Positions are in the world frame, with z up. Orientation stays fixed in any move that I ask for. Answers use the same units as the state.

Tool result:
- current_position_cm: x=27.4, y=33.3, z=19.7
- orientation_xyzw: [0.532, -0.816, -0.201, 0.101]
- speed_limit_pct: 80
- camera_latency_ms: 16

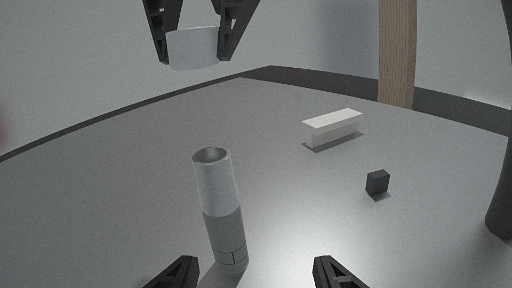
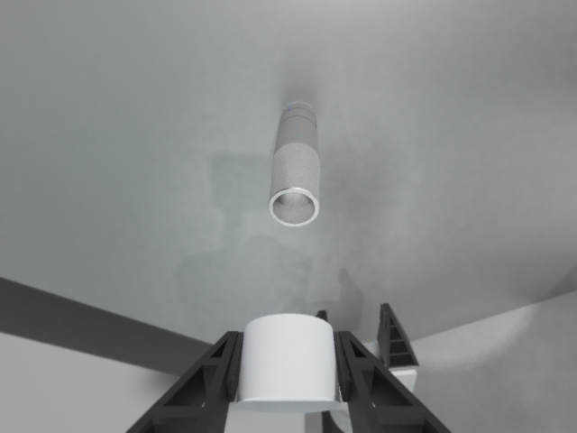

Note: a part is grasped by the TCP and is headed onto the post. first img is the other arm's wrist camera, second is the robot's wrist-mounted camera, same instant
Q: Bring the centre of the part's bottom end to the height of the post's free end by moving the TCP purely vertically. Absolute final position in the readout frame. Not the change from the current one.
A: x=27.4, y=33.3, z=12.7

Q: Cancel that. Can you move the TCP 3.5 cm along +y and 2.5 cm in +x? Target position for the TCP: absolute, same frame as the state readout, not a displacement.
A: x=29.9, y=36.8, z=19.7
